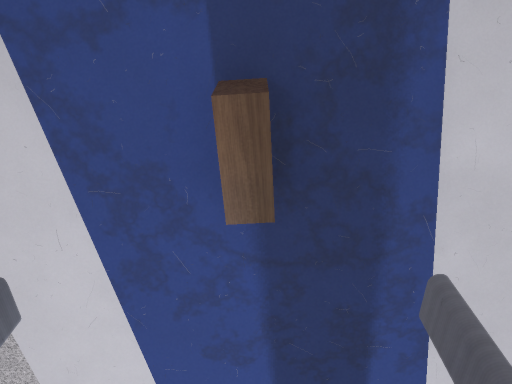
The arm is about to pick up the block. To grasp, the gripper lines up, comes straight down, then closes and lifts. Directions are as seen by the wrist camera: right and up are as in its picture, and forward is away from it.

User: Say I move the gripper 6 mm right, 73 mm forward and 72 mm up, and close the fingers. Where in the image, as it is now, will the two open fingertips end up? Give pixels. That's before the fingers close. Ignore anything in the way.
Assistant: (137, 90) and (361, 88)

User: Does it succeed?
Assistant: Yes.
